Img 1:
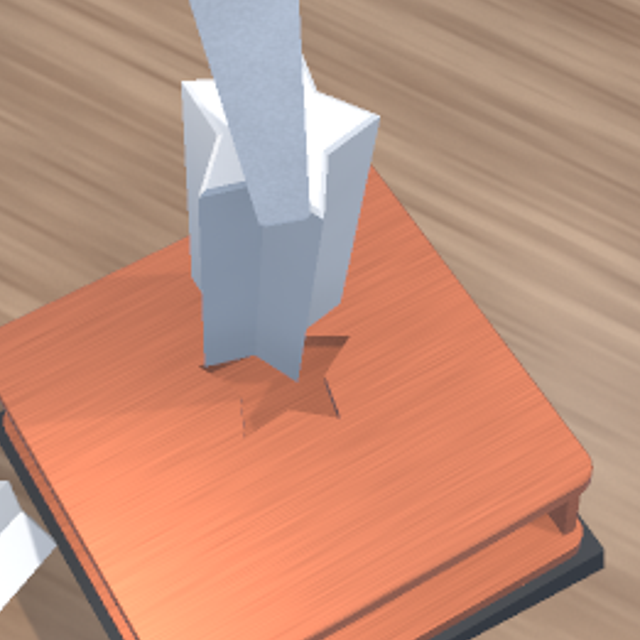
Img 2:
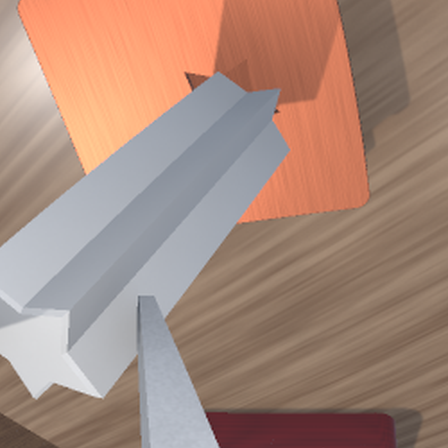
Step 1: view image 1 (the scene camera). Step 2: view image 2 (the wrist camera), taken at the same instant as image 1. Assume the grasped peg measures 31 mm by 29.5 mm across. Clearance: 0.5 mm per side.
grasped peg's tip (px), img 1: (262, 314)
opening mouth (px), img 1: (279, 371)
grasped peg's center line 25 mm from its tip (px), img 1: (264, 279)
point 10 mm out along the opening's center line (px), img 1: (276, 346)
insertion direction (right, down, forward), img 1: [-0.01, 0.53, 0.85]
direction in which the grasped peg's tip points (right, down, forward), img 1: [-0.11, 0.26, 0.96]
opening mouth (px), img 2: (226, 105)
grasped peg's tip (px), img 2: (244, 118)
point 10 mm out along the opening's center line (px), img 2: (224, 117)
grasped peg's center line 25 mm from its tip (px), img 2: (212, 152)
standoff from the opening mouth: 13 mm
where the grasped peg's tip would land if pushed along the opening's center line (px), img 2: (246, 103)
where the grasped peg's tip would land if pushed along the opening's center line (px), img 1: (266, 348)

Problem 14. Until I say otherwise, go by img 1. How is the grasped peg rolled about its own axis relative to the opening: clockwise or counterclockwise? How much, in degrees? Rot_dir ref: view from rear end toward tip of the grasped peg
21° clockwise

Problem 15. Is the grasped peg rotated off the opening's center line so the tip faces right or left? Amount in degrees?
3° left

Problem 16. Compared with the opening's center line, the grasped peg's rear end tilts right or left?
right

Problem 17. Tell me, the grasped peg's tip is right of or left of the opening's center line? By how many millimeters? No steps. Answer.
2 mm left

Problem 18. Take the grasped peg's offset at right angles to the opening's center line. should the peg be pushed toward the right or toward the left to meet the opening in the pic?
toward the right

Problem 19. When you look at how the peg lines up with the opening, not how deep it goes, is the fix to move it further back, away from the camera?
No

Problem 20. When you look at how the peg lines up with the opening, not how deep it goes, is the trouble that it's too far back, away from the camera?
Yes

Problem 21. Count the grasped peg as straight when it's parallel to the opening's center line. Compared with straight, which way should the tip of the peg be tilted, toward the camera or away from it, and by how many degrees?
Toward the camera, 17°

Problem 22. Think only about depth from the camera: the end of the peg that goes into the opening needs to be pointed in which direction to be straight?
Toward the camera

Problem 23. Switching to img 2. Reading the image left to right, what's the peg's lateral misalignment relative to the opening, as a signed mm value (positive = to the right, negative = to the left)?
+6 mm
